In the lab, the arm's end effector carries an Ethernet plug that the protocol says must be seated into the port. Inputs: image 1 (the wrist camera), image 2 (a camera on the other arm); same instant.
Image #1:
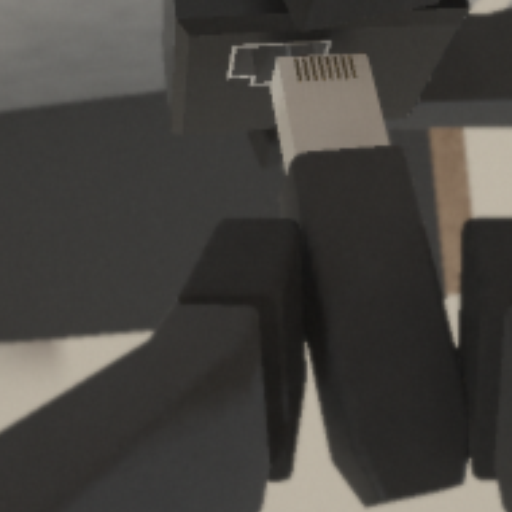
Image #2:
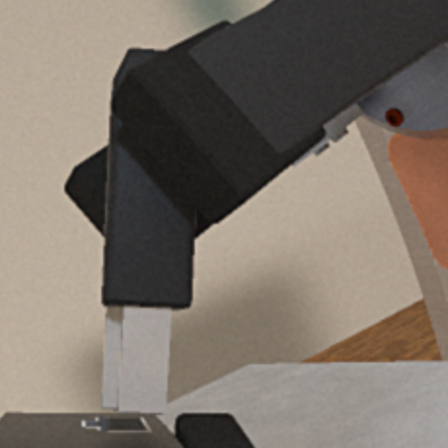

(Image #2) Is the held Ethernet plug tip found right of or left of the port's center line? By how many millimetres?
3 mm right

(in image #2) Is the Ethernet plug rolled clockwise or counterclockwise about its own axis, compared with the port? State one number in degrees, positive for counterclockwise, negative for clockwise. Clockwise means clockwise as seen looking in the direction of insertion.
-1

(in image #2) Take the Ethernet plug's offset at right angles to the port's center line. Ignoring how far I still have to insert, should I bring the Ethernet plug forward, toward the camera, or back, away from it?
I should bring it back.

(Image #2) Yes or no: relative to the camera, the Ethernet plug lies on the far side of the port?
No

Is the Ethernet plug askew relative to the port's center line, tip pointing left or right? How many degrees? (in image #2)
2° left

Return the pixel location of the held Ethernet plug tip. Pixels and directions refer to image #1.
(317, 68)

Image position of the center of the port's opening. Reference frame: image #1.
(278, 59)

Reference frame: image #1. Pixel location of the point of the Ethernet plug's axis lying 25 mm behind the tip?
(356, 248)

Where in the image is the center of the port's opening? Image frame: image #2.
(121, 424)

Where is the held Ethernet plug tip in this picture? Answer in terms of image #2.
(138, 408)

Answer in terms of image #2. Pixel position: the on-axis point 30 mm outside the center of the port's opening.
(123, 231)

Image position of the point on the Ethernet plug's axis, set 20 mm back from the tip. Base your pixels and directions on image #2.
(145, 273)

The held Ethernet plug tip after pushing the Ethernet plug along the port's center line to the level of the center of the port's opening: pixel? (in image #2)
(138, 428)

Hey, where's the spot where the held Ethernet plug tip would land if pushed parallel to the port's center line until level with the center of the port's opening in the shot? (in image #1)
(313, 48)

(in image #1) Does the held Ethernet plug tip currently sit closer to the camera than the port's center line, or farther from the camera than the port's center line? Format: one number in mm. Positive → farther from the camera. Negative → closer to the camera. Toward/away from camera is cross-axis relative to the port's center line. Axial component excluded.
-1

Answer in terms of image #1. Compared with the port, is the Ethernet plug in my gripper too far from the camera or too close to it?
It's too close to the camera.

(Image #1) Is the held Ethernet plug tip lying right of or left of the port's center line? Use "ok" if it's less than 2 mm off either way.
right

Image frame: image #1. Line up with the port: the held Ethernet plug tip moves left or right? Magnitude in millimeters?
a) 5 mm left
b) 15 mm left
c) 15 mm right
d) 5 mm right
a
